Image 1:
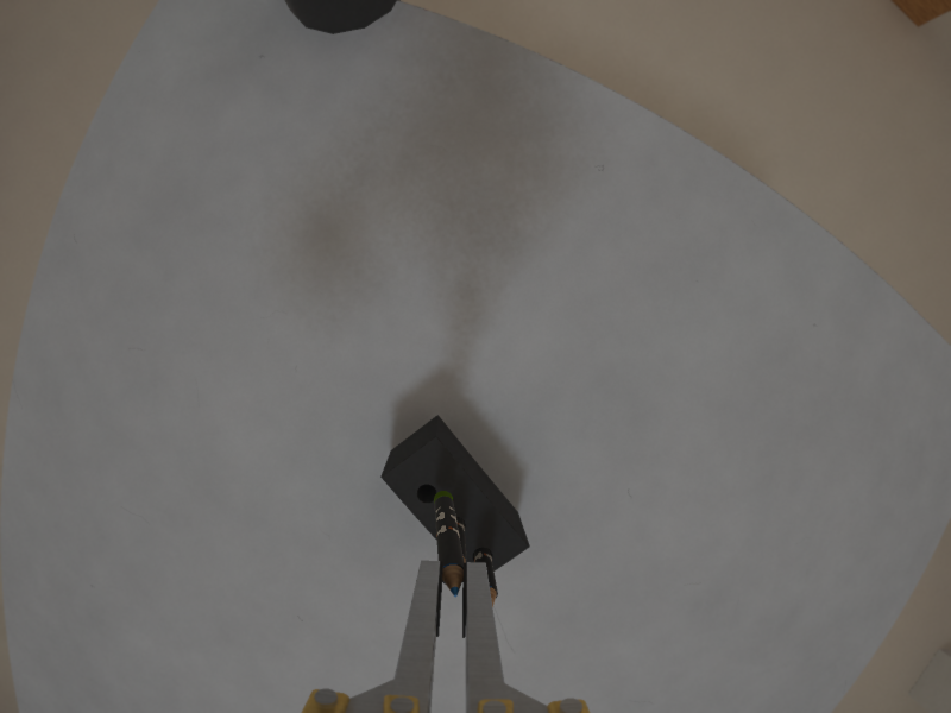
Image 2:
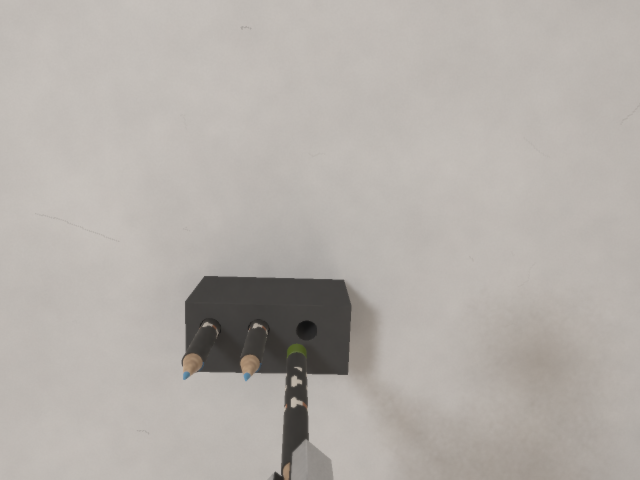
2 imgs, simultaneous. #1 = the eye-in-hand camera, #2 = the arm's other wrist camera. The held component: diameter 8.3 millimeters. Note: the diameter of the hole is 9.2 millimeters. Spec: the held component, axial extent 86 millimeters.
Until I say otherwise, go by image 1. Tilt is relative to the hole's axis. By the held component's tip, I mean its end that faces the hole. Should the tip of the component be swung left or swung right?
It should be swung right.

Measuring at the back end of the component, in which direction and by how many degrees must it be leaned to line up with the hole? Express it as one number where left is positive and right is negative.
+2°

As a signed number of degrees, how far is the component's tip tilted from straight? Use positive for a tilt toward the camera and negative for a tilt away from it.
-3°

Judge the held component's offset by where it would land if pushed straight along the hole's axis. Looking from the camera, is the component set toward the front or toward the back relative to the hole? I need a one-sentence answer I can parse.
It is set toward the front.

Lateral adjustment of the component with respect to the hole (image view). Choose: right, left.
Left

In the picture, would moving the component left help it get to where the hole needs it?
Yes

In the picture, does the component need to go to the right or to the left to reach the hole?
It needs to go to the left.
